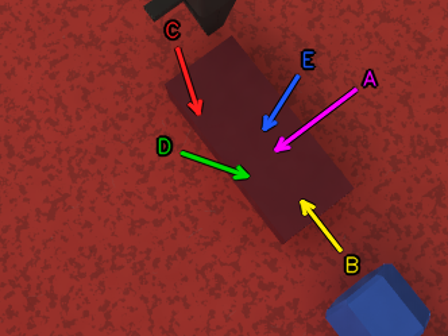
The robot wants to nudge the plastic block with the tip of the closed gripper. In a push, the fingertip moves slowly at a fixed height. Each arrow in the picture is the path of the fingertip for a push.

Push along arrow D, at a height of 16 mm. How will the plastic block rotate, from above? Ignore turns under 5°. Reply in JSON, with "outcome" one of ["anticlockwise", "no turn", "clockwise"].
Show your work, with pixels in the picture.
The push goes from [182, 153] to [247, 176].
In the picture, it goes mostly right.
The center of mass is at [257, 141].
The push's line passes below the center of mass.
Pushing right, below the center of mass, turns it counterclockwise.
Answer: {"outcome": "anticlockwise"}
